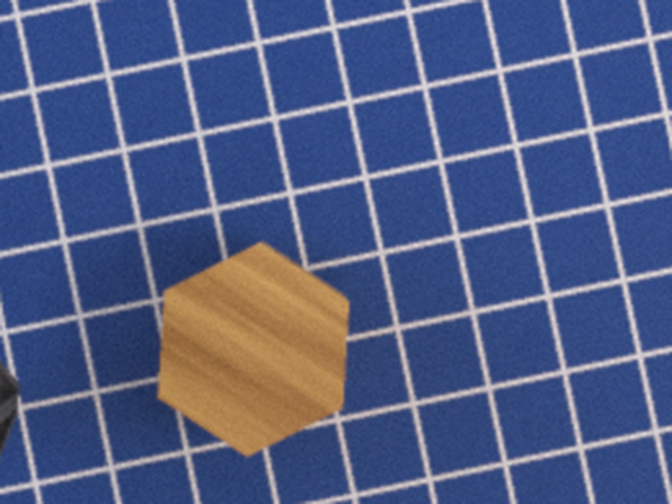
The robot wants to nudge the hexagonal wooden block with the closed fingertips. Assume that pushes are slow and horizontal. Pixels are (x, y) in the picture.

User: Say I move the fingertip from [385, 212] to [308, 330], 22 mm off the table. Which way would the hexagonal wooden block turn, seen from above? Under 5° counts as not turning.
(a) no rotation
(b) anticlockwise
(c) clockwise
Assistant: c
